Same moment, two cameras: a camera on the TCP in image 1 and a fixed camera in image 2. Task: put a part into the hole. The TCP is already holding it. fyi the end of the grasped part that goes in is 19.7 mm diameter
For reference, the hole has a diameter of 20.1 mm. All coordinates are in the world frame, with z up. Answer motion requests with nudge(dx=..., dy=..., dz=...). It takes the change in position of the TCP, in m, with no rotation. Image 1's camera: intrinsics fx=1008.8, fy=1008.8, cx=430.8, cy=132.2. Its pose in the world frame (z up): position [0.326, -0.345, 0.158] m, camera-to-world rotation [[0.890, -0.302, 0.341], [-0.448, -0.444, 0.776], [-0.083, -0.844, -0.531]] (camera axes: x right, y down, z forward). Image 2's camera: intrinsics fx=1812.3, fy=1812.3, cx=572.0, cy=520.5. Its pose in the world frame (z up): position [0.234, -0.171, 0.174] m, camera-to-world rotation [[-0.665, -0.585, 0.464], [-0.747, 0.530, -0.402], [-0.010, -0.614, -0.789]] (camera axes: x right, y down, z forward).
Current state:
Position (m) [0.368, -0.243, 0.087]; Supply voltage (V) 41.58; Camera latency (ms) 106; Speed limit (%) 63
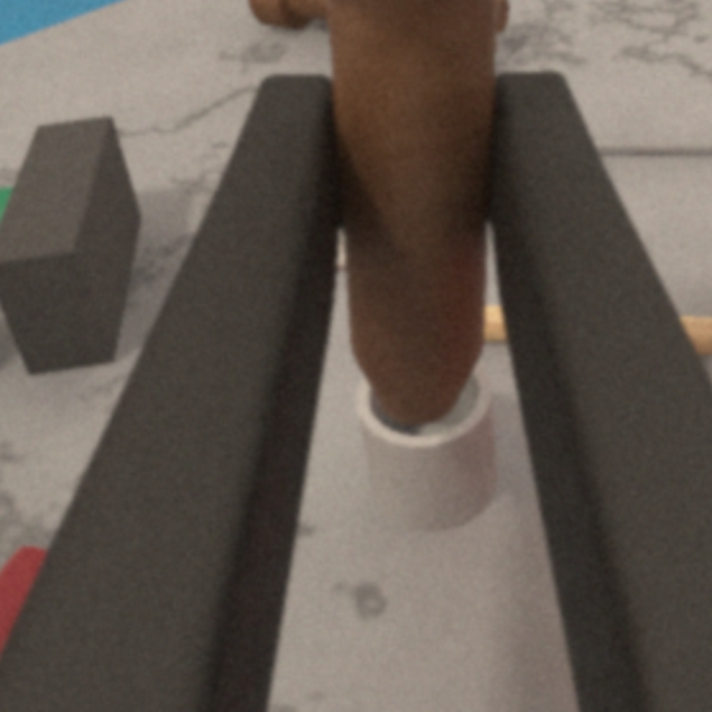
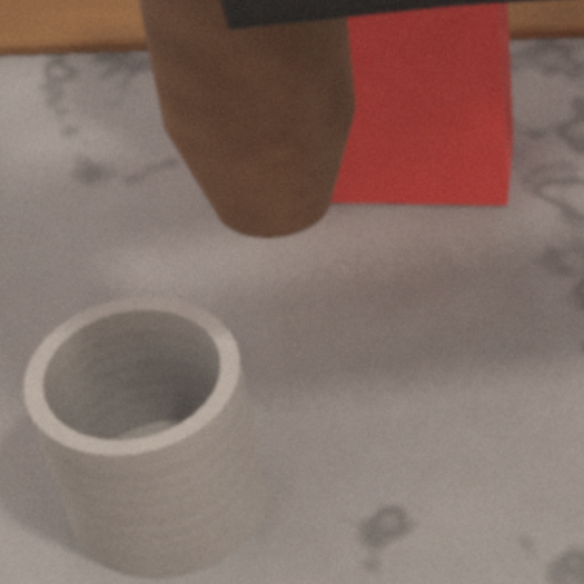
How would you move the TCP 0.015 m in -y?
nudge(dx=0.000, dy=-0.015, dz=0.000)
